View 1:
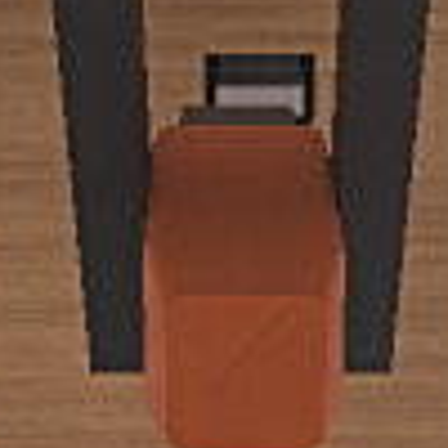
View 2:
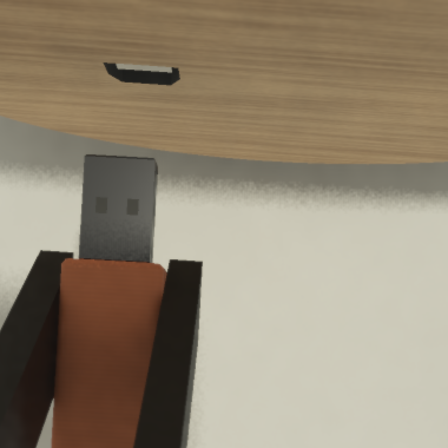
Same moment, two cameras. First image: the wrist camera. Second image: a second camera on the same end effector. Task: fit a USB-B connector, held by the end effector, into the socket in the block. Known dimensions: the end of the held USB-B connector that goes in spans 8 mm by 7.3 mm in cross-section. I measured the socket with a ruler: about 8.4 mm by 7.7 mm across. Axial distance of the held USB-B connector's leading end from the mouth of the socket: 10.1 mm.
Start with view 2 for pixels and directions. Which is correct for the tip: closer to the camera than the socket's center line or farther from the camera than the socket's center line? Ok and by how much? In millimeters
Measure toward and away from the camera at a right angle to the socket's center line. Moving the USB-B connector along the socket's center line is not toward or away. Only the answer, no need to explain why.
0.8 mm farther
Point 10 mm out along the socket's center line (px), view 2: (137, 160)
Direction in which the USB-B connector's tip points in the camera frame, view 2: [0.06, -1.00, 0.01]
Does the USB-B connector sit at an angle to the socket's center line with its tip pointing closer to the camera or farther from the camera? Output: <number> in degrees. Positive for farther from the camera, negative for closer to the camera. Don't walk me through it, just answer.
1
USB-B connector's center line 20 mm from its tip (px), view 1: (241, 252)
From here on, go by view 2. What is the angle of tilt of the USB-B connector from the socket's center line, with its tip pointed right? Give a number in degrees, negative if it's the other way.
-1
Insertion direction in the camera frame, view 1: [0.00, -0.47, 0.88]
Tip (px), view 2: (123, 161)
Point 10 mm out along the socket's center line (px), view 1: (261, 145)
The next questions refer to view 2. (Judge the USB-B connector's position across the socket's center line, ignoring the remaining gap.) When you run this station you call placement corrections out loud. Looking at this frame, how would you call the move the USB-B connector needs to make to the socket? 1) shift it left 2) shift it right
2
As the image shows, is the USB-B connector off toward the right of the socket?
No
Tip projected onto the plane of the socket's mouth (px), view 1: (237, 112)
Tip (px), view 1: (237, 154)
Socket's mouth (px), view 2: (143, 74)
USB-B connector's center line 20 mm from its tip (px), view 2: (113, 332)
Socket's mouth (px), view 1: (260, 103)
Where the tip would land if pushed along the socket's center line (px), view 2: (129, 75)
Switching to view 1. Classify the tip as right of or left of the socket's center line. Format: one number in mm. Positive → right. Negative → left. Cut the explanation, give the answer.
-1.7
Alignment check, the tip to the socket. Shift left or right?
Right
